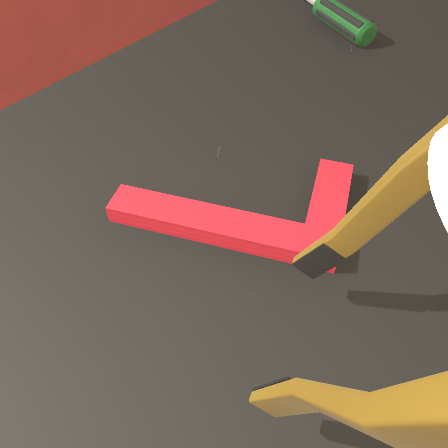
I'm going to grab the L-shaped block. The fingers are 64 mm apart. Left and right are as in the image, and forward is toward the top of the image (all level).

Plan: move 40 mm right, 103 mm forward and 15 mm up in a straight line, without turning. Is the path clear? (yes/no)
yes
